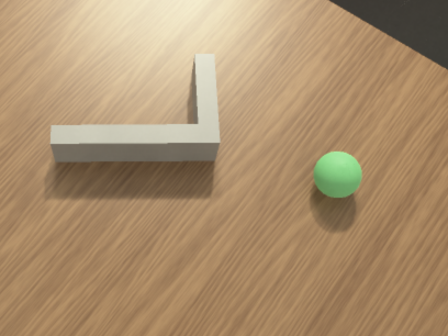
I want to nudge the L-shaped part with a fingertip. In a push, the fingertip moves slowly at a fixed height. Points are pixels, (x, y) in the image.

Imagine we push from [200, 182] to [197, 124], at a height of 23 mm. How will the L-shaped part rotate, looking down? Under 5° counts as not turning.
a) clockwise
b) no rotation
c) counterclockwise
c

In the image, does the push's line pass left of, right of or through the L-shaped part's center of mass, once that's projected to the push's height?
Right of it

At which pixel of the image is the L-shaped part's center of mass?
[158, 128]

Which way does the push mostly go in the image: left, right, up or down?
up
